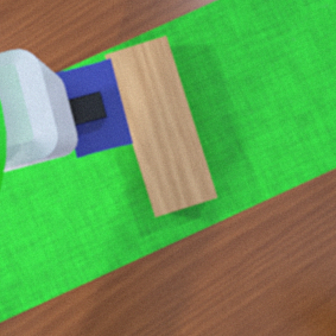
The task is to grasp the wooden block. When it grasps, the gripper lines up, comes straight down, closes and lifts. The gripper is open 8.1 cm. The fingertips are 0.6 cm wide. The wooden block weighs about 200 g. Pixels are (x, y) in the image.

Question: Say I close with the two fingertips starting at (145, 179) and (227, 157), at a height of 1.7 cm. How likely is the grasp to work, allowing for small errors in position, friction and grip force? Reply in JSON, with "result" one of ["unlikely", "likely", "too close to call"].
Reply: {"result": "too close to call"}
